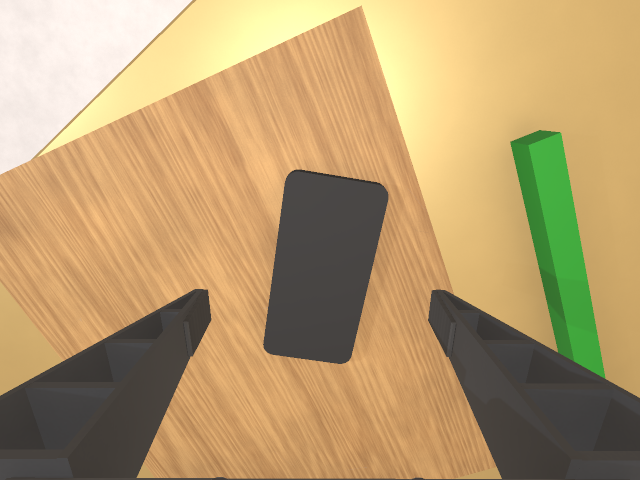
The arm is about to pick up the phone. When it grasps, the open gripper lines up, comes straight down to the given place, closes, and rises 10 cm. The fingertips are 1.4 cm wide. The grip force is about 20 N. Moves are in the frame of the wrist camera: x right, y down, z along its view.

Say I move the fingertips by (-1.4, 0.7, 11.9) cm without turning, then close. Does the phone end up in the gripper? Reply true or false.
false

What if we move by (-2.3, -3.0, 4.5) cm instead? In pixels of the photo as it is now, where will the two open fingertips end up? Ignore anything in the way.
(191, 232) and (360, 232)

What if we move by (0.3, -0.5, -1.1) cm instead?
(209, 296) and (446, 297)
